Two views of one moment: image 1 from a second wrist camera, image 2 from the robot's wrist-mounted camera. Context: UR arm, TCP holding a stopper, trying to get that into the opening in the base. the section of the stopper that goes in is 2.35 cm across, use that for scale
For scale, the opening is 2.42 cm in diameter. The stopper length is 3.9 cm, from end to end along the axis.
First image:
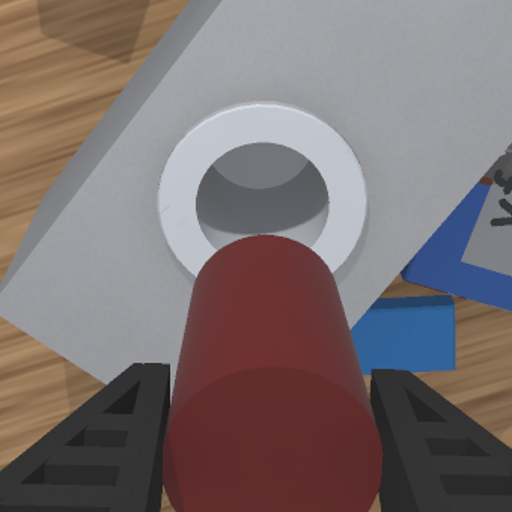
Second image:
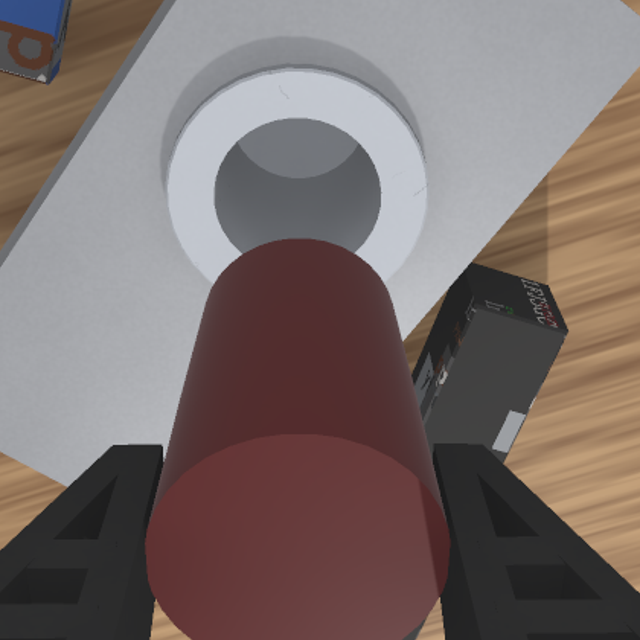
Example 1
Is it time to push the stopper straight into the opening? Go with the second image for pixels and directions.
Yes. It's lined up and straight, so push it straight in.
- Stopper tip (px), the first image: (265, 303)
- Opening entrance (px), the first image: (262, 205)
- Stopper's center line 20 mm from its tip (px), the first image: (268, 375)
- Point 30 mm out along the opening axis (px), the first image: (265, 280)
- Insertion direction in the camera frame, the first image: [0.00, -0.27, 0.96]
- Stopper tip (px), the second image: (299, 325)
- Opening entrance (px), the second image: (297, 198)
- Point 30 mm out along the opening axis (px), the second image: (297, 293)
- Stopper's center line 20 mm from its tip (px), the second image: (299, 425)
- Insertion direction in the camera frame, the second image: [-0.03, -0.45, 0.89]
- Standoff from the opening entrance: 37.7 mm
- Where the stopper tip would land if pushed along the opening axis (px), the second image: (299, 198)
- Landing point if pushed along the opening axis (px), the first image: (261, 205)
